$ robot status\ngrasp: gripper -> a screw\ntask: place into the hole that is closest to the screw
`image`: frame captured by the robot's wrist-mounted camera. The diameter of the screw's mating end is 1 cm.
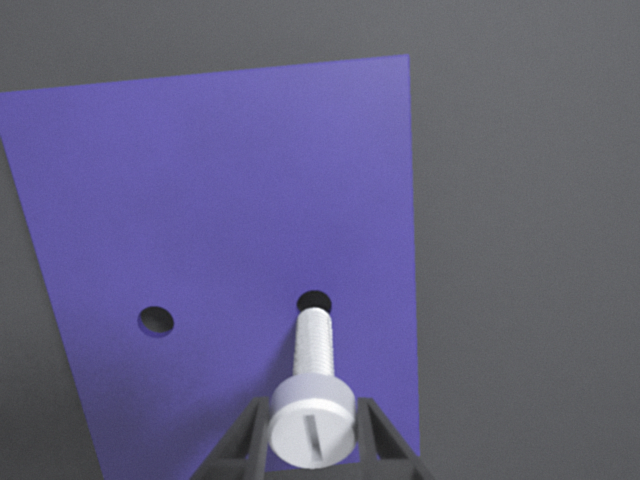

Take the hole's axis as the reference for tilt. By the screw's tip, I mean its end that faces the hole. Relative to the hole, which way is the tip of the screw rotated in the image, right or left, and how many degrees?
Right, 2 degrees
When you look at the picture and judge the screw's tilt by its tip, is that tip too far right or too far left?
The tip is too far right.
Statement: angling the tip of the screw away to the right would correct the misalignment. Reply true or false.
false
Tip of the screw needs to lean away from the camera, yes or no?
Yes
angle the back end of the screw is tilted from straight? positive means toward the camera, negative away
-5°
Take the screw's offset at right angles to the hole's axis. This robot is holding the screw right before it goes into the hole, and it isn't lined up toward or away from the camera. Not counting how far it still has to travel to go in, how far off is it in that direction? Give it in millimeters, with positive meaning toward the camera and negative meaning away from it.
-4.7 mm
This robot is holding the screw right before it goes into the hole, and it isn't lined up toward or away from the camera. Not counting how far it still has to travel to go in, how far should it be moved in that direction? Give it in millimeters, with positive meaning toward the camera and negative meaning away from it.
+4.7 mm
